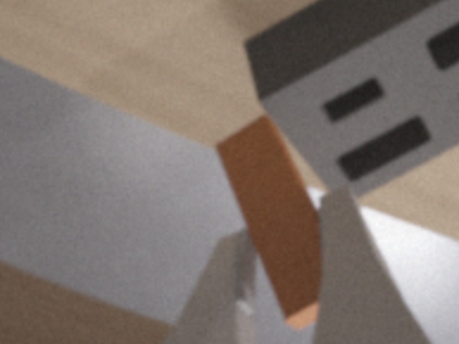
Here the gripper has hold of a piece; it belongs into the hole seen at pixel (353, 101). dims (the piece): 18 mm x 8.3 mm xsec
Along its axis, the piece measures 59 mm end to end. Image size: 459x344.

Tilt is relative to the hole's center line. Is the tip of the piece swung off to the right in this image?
No.
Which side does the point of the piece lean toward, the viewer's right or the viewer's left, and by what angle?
The viewer's left, 8°
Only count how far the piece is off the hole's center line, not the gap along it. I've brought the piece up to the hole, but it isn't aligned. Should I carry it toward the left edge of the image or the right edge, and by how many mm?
The right edge, 33.3 mm
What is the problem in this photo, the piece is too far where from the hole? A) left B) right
A
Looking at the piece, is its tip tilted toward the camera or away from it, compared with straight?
toward
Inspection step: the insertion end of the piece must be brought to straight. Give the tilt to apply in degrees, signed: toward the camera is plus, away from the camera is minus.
-6°
